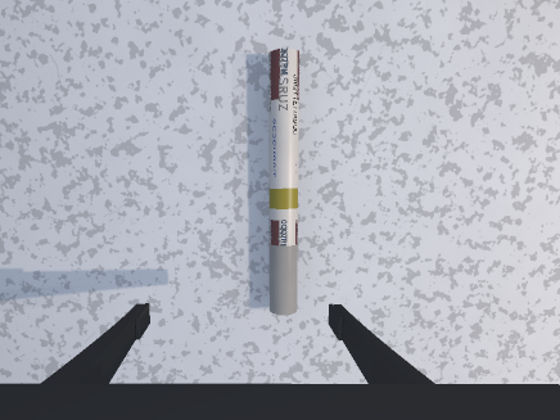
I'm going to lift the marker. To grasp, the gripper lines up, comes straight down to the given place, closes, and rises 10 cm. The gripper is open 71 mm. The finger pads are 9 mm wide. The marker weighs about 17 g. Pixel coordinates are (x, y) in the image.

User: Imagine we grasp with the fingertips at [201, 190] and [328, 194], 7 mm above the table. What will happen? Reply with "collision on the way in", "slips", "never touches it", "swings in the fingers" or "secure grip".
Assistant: secure grip
